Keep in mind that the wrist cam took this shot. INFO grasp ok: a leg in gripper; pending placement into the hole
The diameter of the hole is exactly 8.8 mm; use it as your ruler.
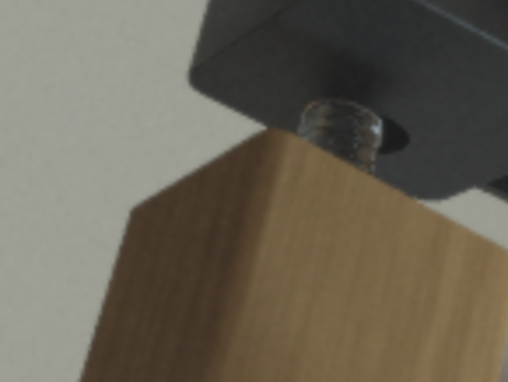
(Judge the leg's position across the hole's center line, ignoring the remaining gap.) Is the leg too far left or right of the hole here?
left
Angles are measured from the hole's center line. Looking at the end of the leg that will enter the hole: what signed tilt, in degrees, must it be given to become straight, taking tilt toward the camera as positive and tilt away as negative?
3°
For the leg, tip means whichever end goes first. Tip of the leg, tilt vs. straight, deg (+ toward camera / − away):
-3°
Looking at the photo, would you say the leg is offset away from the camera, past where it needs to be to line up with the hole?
No
